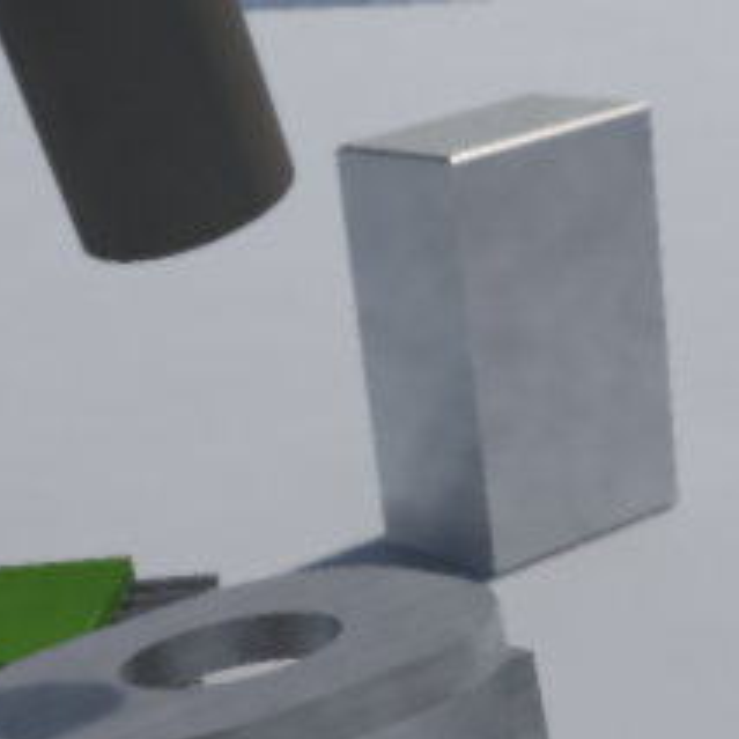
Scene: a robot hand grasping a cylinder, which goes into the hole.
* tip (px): [187, 205]
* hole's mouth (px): [229, 648]
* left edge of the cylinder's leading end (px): [80, 243]
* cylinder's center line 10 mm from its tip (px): [141, 79]
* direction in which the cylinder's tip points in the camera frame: [0.29, 0.75, 0.59]
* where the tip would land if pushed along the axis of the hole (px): [281, 632]

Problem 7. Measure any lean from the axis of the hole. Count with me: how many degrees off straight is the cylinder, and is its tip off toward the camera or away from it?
17 degrees, away from the camera.

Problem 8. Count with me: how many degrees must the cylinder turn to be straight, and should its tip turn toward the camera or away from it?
17 degrees, toward the camera.

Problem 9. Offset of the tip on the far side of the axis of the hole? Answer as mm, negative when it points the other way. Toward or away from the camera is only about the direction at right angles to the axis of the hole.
2

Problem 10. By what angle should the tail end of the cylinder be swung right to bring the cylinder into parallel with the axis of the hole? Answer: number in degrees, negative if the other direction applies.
8

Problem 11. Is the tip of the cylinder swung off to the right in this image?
Yes.
